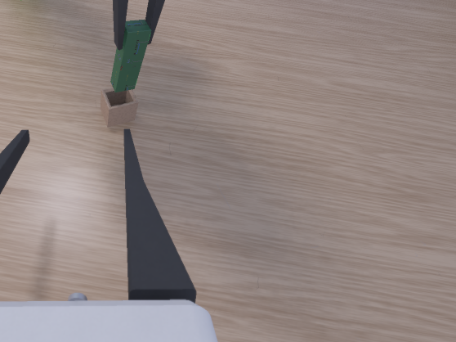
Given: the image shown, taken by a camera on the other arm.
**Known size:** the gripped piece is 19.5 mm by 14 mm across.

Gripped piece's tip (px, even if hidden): [122, 85]
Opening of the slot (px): [119, 95]
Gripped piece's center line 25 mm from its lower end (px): [126, 66]
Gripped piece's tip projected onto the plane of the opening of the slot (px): [120, 98]

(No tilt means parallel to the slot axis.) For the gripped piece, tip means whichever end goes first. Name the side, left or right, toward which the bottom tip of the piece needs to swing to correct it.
right

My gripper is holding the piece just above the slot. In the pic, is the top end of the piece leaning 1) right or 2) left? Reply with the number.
1

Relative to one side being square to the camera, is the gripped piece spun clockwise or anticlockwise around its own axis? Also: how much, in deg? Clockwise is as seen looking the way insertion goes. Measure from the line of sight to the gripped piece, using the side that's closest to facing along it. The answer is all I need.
29.8 degrees anticlockwise

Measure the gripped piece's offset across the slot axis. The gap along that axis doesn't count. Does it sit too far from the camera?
No.

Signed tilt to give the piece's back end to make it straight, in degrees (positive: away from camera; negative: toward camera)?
-2.1°

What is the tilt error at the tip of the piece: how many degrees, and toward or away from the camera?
2.1° toward the camera

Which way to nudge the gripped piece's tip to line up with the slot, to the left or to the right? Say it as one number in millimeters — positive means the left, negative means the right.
+1.4

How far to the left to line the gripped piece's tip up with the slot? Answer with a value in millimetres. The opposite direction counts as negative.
+1.4
